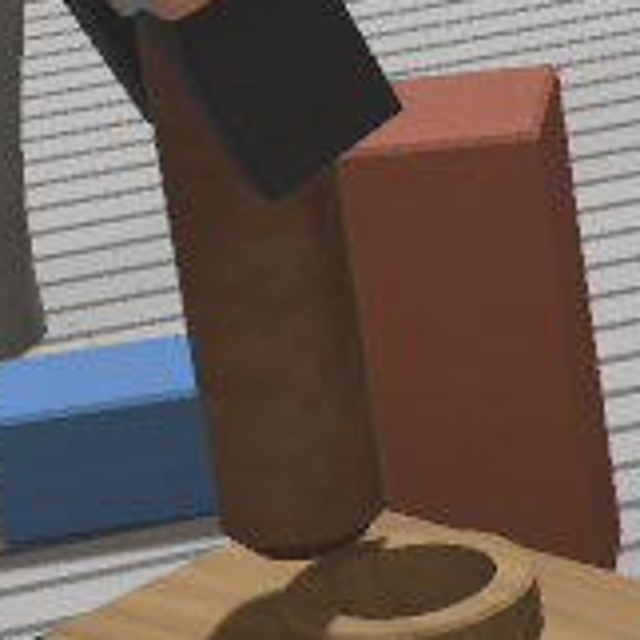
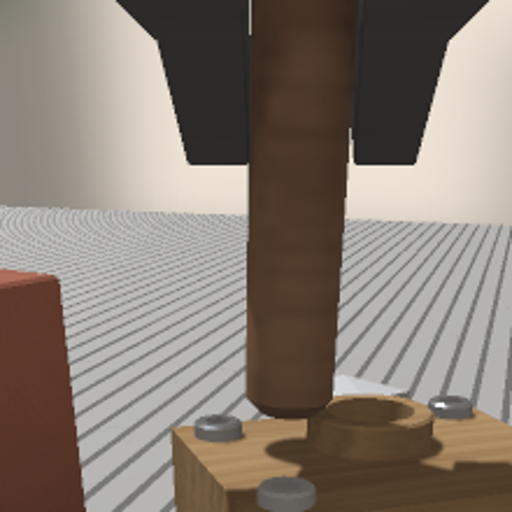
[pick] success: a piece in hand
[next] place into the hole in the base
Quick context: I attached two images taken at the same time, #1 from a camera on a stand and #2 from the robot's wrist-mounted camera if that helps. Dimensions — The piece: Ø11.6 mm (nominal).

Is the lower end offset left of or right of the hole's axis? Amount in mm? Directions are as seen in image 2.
11 mm left
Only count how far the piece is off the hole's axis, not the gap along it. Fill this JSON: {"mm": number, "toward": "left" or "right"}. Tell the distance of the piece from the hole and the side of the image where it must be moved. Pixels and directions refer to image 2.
{"mm": 11, "toward": "right"}
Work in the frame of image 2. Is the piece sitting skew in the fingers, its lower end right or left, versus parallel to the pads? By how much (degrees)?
2° left
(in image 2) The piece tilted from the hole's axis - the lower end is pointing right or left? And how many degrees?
1° left
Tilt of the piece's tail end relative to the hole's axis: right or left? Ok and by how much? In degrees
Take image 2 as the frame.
1° right
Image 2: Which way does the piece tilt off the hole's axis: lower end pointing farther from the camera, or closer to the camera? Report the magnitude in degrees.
0°
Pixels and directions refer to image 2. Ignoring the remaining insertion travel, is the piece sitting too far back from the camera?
No.
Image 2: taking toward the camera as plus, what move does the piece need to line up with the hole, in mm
-3 mm
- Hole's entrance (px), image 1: (406, 580)
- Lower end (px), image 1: (307, 537)
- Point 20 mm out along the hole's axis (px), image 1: (362, 300)
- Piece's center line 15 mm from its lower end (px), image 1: (275, 335)
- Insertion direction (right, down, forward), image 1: [0.11, 0.94, 0.32]
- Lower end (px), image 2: (288, 411)
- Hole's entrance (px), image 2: (370, 409)
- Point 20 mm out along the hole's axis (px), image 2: (381, 246)
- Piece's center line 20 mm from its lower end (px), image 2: (295, 245)
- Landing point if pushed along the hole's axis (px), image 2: (288, 413)
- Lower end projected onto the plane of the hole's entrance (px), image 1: (308, 540)
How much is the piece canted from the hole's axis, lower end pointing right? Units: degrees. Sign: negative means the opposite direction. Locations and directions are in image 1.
0
